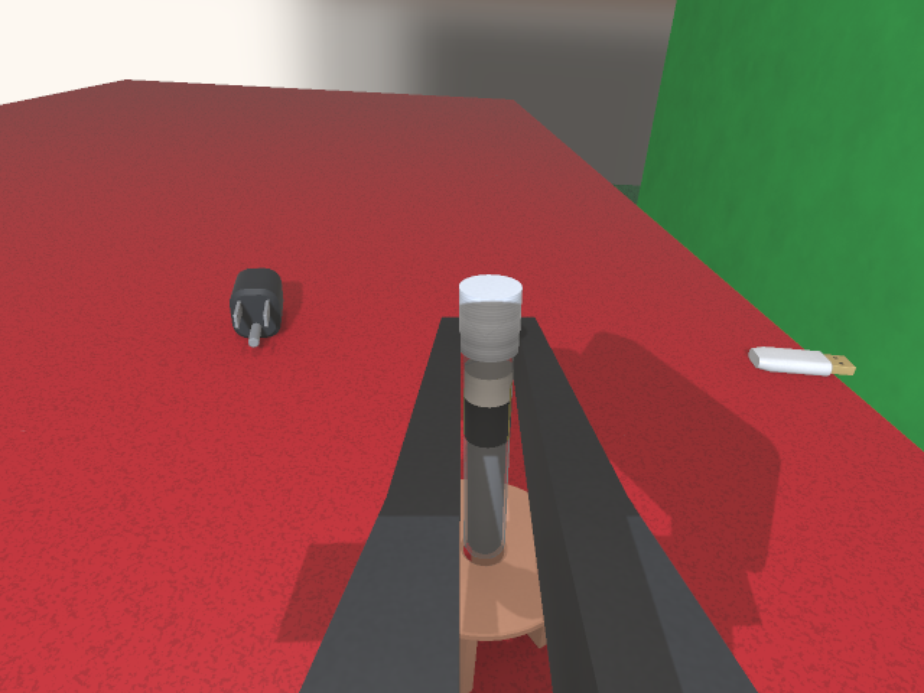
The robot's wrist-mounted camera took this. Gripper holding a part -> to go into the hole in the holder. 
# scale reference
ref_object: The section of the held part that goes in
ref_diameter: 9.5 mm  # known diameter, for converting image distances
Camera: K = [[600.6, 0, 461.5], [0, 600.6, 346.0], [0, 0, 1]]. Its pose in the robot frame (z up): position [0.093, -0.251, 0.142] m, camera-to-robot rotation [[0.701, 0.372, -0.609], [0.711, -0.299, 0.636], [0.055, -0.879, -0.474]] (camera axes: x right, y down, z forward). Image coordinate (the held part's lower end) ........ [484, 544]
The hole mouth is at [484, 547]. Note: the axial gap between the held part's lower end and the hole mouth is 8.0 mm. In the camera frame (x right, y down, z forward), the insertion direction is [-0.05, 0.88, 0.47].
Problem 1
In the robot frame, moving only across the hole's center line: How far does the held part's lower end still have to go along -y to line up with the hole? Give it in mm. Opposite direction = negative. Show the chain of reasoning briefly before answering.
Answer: Move right ≈ 0.0 mm, along [0.77, 0.63, 0.00]
Move to the far side ≈ 6.7 mm, along [-0.63, 0.77, 0.00]
y: 0.0 × 0.63 + 6.7 × 0.77 = 5.2 mm
Answer: -5.2
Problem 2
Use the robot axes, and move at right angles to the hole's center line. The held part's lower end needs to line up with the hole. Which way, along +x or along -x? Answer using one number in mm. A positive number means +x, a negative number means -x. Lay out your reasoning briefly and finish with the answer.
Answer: Move right ≈ 0.0 mm, along [0.77, 0.63, 0.00]
Move to the far side ≈ 6.7 mm, along [-0.63, 0.77, 0.00]
x: 0.0 × 0.77 + 6.7 × -0.63 = -4.2 mm
Answer: -4.2
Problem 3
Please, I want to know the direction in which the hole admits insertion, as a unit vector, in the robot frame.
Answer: [0.00, 0.00, -1.00]
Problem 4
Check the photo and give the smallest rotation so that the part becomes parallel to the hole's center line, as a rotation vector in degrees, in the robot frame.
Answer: [-2, 2, 0]
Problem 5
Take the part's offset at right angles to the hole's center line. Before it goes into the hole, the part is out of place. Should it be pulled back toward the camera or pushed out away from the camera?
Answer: Pushed out
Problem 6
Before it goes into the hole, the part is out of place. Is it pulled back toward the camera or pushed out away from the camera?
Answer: Pulled back
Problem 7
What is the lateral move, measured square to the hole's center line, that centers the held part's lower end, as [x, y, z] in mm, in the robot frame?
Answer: [-4.2, 5.2, 0.0]
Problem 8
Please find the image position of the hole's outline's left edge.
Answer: [463, 544]
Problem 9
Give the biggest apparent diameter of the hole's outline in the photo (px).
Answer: 41 px
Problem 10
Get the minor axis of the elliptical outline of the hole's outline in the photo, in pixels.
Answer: 31 px
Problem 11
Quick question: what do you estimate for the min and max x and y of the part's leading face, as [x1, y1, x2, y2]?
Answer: [465, 530, 502, 558]
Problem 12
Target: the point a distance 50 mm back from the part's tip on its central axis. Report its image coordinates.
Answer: [488, 354]
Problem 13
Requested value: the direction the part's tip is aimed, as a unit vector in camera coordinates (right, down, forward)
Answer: [0.00, 0.88, 0.48]
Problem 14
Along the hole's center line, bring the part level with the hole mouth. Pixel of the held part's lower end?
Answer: [481, 568]
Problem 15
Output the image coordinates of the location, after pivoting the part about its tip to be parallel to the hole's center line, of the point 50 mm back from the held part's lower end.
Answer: [503, 354]
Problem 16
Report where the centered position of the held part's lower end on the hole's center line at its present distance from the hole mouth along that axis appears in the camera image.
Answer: [486, 523]
